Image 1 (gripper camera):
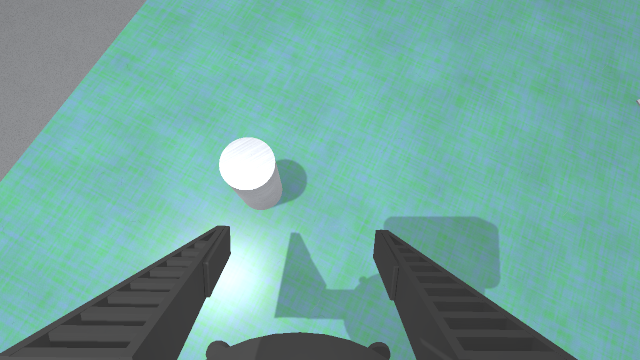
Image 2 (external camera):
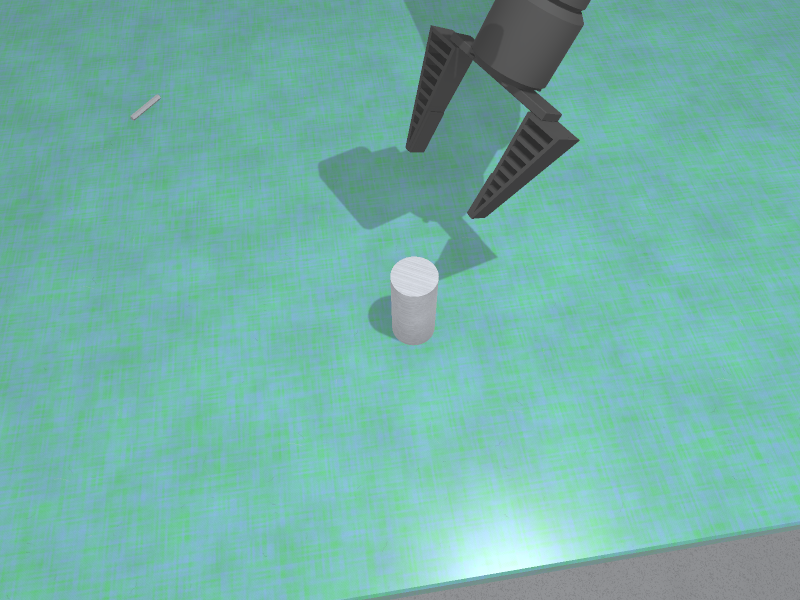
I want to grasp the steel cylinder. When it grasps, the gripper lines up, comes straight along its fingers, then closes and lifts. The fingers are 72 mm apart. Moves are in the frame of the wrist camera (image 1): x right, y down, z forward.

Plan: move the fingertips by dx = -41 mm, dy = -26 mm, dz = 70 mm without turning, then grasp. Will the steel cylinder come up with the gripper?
Yes

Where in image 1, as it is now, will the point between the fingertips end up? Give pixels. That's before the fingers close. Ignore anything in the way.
[252, 187]
